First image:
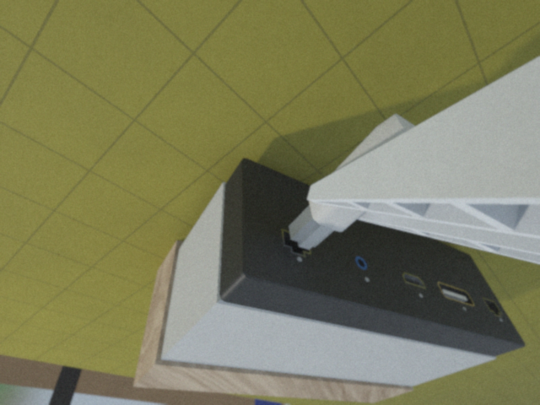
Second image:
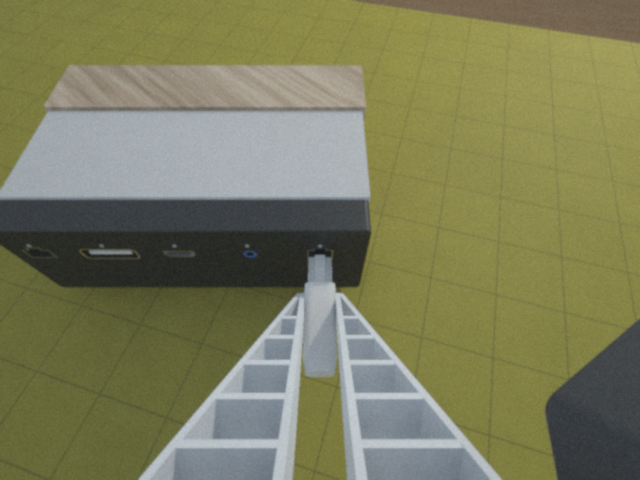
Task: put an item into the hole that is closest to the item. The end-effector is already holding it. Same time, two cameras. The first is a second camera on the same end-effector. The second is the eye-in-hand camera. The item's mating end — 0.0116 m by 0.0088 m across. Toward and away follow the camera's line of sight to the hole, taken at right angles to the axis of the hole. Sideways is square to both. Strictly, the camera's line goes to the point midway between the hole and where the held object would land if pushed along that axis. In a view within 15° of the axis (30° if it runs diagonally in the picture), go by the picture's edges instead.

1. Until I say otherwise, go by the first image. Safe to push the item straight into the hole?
Yes. It's lined up and straight, so push it straight in.

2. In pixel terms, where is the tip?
(301, 237)

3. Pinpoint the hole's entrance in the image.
(296, 241)

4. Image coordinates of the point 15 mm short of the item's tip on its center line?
(325, 214)

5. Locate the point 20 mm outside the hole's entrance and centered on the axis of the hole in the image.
(327, 212)

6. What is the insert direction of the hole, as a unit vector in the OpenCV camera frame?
[-0.52, 0.62, 0.59]

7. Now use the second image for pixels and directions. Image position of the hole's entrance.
(320, 254)

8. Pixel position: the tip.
(320, 260)

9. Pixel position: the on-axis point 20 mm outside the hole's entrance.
(320, 289)

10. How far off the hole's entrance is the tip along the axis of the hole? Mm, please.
3.6 mm

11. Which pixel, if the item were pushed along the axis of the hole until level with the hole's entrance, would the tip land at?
(320, 254)

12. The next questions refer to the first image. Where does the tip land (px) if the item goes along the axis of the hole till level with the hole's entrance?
(296, 241)

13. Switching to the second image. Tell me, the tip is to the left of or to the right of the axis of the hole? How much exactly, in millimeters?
0.0 mm
